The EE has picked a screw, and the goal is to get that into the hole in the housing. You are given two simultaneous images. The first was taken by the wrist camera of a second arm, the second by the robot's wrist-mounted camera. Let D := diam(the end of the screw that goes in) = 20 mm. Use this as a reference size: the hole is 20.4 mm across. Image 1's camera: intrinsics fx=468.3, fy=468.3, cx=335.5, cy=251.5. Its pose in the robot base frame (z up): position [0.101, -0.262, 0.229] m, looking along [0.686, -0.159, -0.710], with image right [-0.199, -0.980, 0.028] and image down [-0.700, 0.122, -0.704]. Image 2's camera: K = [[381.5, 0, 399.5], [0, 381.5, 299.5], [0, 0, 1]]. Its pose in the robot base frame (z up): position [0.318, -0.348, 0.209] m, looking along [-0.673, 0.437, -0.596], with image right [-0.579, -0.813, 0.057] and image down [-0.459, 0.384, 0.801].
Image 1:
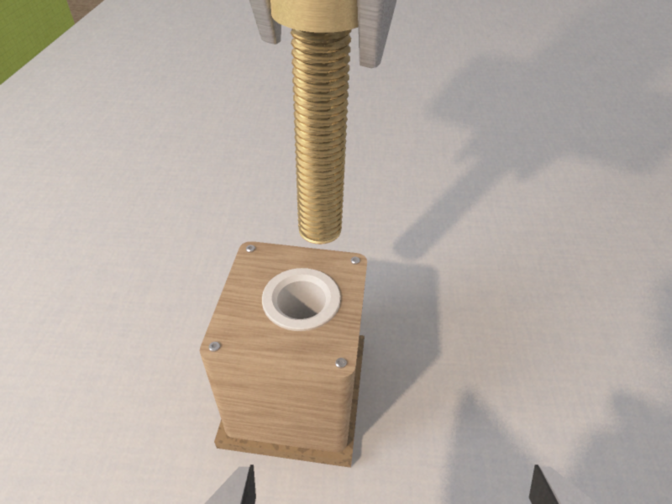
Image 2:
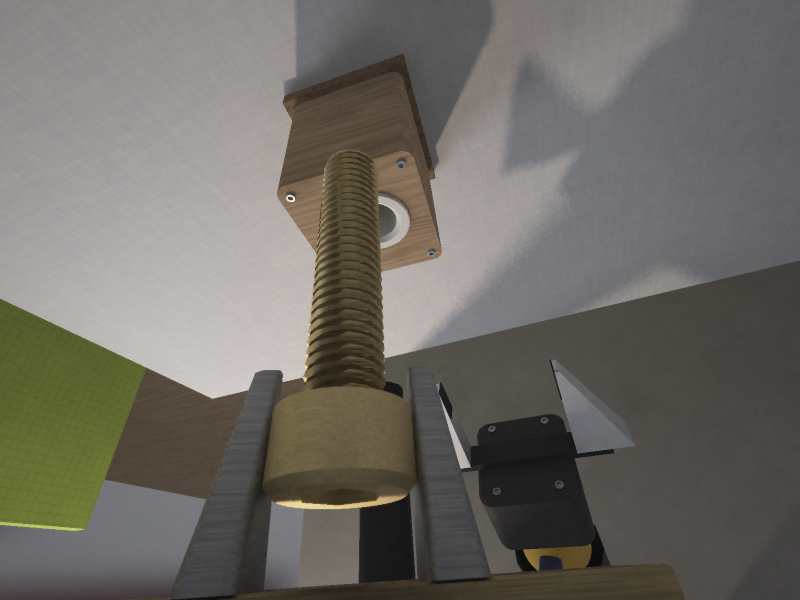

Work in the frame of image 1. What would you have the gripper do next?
Shift the screw 8 mm left and 32 mm toward the camera. Then push it straight in.
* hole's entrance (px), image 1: (301, 296)
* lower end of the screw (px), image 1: (320, 230)
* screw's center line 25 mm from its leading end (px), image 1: (320, 185)
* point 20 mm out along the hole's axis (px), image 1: (300, 263)
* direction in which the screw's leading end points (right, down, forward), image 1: [-0.03, 0.70, 0.71]
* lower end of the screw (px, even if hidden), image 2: (351, 172)
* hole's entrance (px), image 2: (374, 224)
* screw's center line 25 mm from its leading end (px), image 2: (349, 217)
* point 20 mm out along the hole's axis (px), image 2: (375, 256)
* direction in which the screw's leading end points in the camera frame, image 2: [-0.06, -0.80, 0.60]
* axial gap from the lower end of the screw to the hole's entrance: 7 mm
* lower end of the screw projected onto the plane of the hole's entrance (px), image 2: (351, 160)
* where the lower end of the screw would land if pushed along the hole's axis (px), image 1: (320, 241)
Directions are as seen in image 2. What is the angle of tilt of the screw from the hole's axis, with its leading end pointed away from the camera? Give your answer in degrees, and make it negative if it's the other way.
0.0
